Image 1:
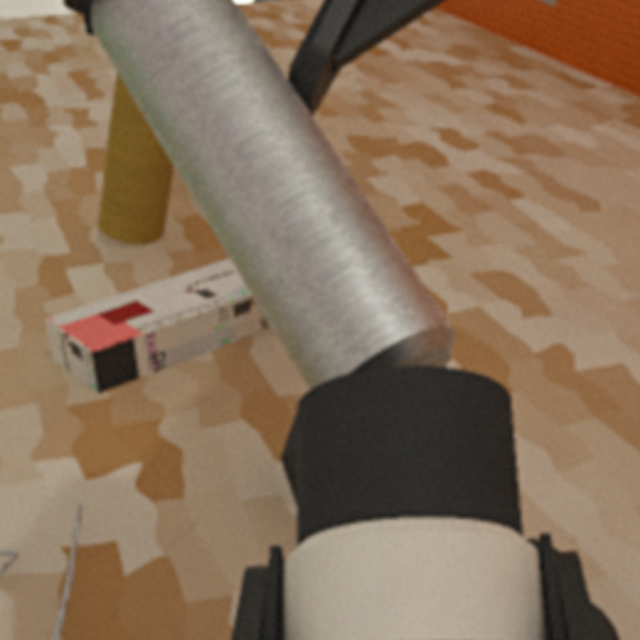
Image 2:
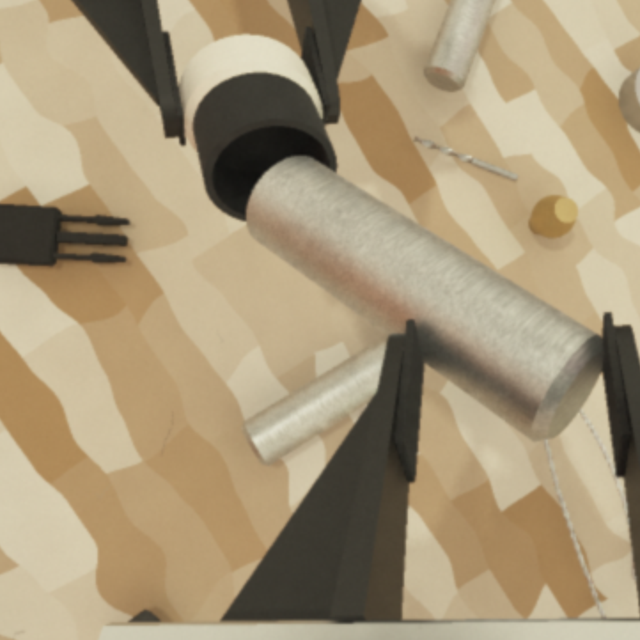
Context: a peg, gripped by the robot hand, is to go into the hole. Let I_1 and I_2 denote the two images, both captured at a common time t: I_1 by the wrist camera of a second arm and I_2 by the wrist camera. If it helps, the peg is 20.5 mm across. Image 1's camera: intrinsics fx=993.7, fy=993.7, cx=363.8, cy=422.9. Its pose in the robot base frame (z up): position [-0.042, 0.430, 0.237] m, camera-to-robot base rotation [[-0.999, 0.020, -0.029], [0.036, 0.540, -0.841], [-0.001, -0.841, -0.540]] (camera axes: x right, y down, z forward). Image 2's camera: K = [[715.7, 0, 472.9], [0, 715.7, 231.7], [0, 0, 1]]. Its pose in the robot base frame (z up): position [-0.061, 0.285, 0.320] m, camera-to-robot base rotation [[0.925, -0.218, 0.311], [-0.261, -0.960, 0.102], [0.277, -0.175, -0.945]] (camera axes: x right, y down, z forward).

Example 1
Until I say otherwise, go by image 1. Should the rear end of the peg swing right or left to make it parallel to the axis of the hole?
right

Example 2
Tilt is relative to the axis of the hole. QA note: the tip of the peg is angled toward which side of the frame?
Right

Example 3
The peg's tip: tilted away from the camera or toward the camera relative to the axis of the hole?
away

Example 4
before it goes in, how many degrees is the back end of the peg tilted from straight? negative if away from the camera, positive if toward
+4°

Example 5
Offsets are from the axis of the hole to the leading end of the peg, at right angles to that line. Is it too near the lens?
No

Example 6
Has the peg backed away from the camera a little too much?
Yes

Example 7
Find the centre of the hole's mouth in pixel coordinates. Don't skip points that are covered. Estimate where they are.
(403, 408)

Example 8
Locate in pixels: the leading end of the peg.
(397, 386)

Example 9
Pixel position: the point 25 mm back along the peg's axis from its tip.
(304, 239)

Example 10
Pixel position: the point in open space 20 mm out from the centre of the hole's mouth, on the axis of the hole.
(397, 269)

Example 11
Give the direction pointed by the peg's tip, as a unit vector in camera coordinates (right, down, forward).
[0.50, 0.82, -0.27]

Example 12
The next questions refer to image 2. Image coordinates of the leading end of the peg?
(281, 196)

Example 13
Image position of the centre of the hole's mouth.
(272, 174)

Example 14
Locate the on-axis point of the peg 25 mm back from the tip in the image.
(366, 253)

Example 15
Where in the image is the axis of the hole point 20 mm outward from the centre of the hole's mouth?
(293, 238)

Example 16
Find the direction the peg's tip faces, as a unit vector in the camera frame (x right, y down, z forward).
[-0.77, -0.46, 0.44]

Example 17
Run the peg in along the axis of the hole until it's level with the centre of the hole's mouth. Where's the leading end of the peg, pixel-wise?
(277, 184)

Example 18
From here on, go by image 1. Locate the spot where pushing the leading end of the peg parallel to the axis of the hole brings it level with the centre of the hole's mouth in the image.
(398, 416)

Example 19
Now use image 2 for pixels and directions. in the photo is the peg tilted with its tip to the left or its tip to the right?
left

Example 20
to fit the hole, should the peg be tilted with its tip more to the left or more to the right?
right
